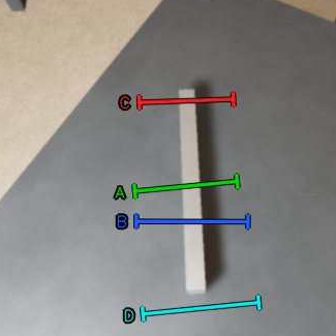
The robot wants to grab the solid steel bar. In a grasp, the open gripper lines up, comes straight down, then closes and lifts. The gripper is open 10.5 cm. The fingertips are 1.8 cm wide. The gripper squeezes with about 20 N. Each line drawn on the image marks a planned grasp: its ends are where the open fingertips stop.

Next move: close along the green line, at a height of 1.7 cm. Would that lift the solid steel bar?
Yes.
